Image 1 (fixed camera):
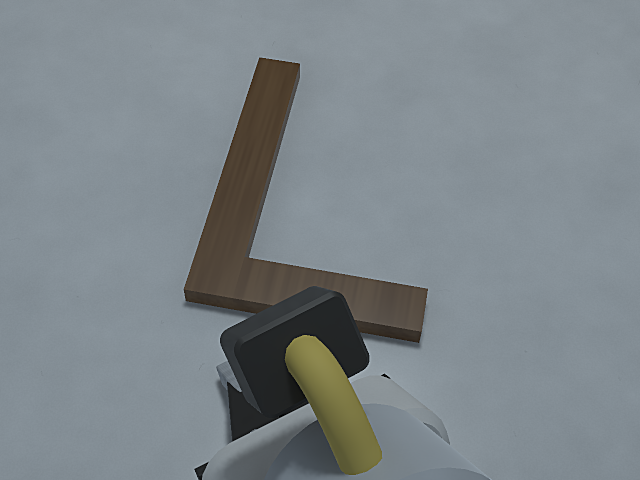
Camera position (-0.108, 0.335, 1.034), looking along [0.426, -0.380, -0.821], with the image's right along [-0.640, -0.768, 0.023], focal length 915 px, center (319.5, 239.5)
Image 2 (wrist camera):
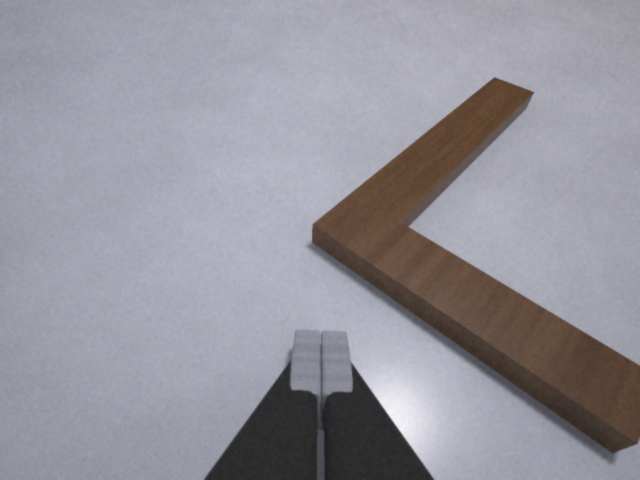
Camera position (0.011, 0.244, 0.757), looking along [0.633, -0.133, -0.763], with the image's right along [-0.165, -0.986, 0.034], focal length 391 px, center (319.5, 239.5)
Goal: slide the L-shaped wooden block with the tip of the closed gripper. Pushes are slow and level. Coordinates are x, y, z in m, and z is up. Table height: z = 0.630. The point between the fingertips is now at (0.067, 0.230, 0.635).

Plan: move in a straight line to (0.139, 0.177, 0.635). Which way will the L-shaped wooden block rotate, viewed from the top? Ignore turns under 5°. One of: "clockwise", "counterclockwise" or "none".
clockwise

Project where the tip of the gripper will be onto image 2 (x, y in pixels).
(408, 187)

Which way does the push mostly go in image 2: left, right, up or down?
up

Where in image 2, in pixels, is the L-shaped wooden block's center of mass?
(455, 201)
